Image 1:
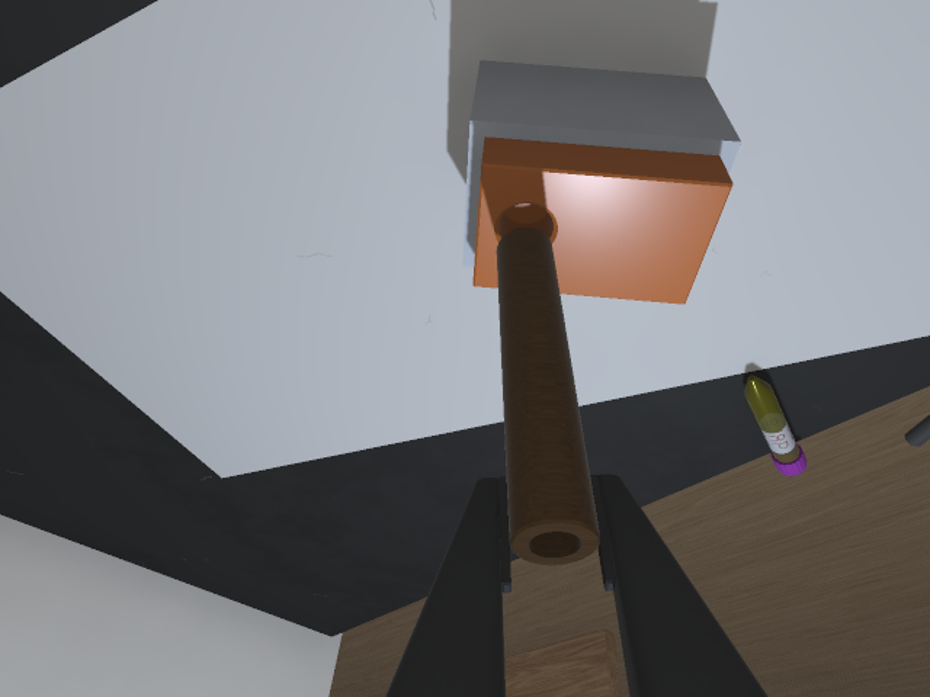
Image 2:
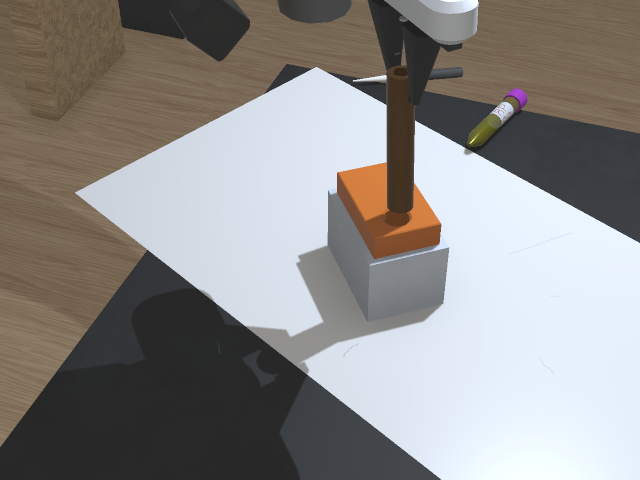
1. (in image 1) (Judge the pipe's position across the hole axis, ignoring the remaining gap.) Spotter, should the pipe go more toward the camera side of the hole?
Yes
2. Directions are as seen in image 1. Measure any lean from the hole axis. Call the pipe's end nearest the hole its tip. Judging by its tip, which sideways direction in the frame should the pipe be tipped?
Right
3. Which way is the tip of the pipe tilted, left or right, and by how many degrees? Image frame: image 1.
Left, 4 degrees
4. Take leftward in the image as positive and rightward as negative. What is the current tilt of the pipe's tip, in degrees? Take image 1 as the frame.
4°
